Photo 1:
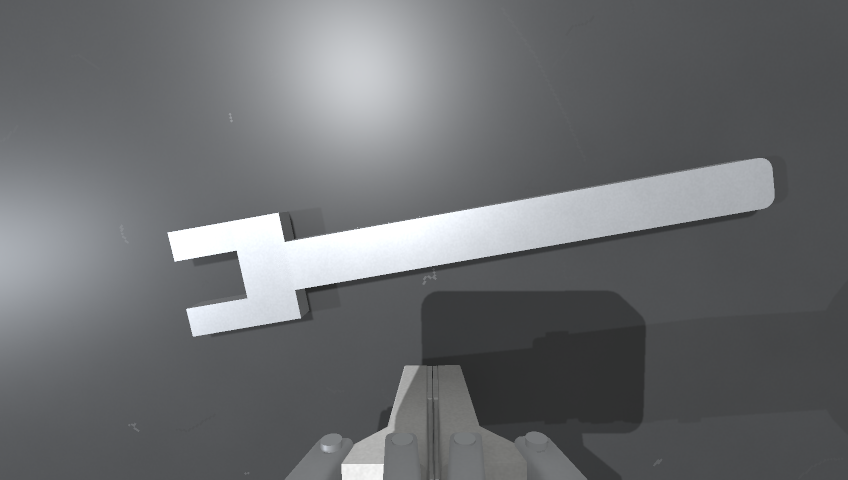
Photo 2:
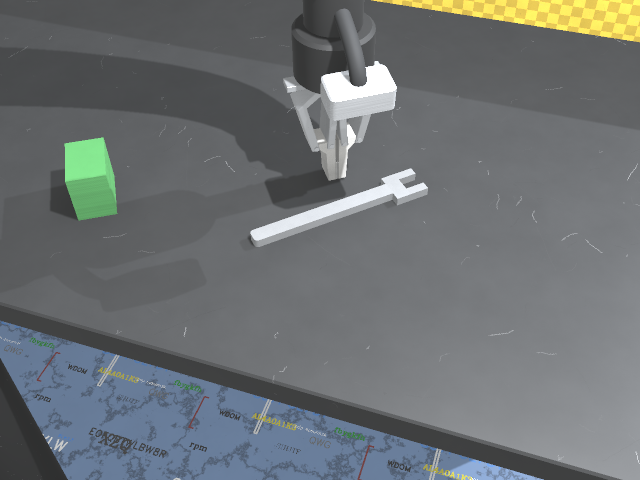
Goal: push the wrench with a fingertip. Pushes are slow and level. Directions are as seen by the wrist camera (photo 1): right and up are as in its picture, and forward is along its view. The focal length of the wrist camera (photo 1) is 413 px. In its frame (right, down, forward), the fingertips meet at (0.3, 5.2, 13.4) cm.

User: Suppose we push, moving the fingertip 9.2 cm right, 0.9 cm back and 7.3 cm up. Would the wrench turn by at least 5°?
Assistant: Yes
